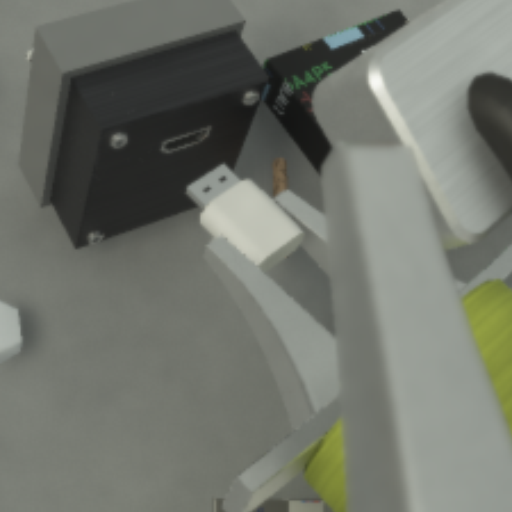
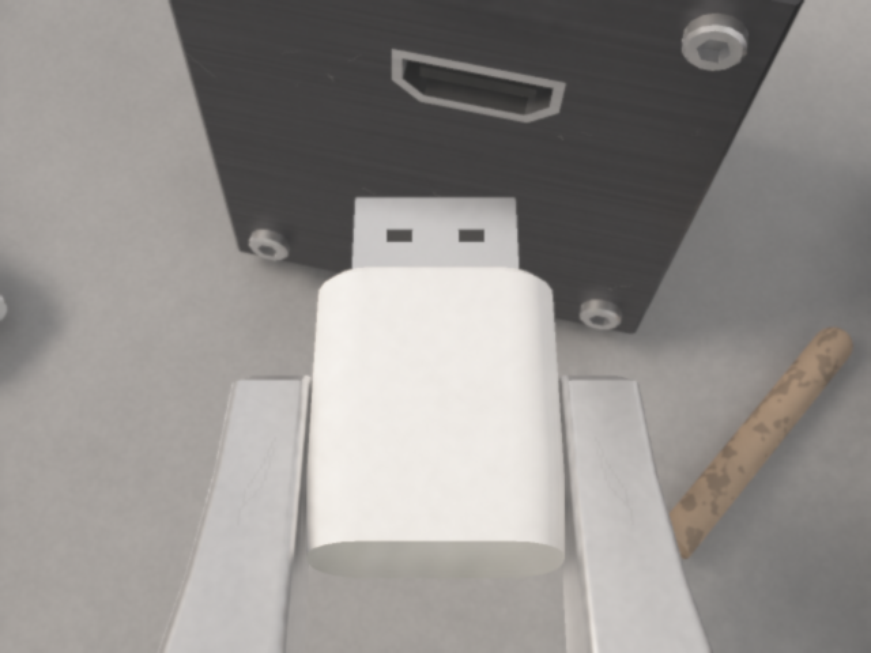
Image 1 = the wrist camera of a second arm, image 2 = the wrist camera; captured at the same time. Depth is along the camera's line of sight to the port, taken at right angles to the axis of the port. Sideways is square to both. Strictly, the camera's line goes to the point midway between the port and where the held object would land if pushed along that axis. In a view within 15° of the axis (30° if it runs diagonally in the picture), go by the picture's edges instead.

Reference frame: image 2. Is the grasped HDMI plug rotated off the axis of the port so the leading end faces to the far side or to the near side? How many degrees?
5.2° to the far side
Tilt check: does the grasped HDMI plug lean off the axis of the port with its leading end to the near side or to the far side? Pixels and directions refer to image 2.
Far side
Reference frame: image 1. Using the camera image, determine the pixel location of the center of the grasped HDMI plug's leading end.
(203, 179)
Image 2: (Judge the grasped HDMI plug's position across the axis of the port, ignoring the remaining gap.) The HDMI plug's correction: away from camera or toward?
Toward the camera.
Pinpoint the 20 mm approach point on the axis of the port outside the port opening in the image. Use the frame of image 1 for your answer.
(218, 194)
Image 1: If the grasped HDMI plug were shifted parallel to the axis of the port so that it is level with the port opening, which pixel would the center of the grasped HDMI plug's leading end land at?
(181, 144)
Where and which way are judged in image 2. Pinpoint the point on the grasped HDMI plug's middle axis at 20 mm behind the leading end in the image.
(435, 414)
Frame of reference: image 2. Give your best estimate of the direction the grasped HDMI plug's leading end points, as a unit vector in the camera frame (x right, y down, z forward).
[0.00, -0.87, 0.49]
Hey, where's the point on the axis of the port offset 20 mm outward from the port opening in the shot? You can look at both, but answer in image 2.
(430, 269)
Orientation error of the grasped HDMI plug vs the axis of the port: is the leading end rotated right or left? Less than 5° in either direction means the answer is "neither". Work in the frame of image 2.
Left
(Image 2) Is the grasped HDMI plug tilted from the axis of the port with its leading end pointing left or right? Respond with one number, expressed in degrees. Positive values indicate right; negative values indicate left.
-11.7
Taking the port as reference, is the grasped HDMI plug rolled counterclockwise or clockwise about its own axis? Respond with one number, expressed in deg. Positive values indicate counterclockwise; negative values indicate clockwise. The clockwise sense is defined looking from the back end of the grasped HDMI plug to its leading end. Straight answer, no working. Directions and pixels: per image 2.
2.5
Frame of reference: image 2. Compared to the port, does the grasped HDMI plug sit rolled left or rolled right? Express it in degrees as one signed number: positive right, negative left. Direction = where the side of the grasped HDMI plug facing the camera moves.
-2.5
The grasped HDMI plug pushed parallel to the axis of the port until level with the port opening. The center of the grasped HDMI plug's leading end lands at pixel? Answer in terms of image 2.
(465, 95)
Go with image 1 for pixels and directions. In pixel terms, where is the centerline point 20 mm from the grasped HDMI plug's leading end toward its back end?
(250, 226)
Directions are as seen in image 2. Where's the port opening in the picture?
(475, 89)
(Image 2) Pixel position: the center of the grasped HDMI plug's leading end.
(435, 210)
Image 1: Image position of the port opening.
(185, 140)
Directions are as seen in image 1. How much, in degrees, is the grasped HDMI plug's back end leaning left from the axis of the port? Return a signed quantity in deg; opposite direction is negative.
-12.6
